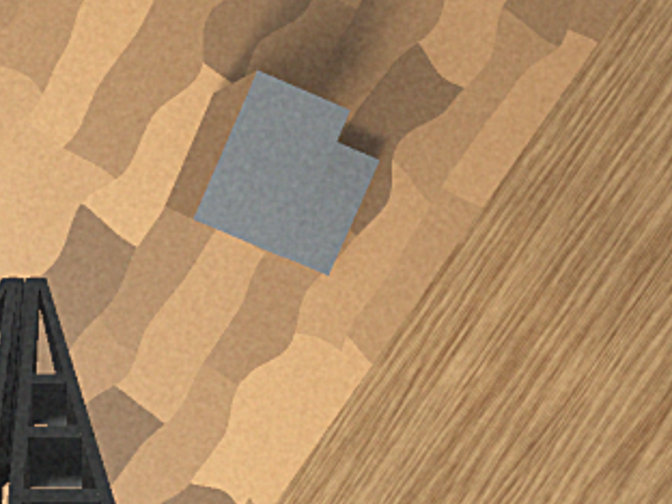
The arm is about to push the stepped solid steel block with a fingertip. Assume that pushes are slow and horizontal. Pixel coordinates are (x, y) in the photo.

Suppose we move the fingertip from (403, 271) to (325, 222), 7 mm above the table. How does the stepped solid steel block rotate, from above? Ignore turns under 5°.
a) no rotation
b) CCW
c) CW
a

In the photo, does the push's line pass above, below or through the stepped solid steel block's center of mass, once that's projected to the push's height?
Through it

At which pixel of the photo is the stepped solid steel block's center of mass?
(254, 170)

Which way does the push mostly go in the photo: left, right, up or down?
left
